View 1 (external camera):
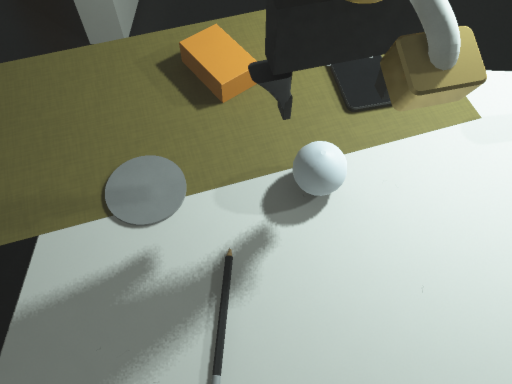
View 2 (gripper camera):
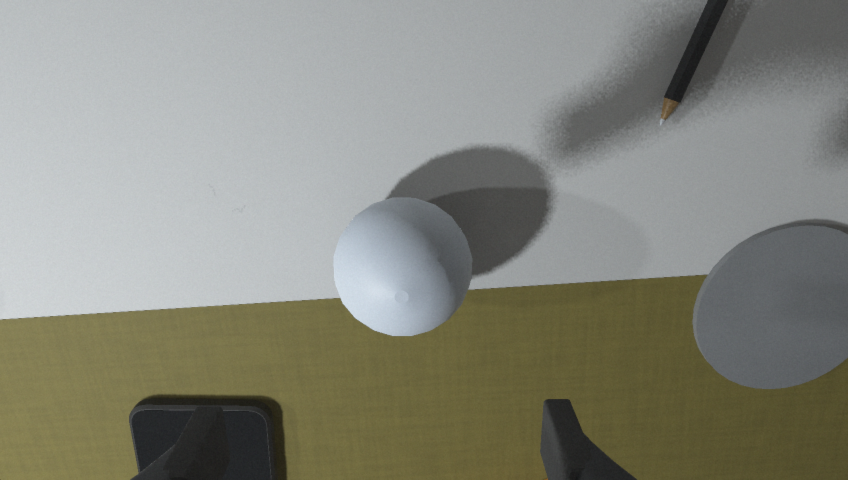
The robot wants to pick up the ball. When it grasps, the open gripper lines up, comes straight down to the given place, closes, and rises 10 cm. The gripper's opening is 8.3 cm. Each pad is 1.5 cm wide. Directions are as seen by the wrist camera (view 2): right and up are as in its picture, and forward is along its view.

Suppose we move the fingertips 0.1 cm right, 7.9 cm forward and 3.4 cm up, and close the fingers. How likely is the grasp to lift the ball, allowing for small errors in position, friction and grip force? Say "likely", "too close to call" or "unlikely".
likely

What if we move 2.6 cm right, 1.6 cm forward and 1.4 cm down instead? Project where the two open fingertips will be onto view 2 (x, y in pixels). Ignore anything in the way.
(333, 462) and (617, 455)

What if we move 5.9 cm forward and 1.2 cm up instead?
(281, 347) and (508, 342)
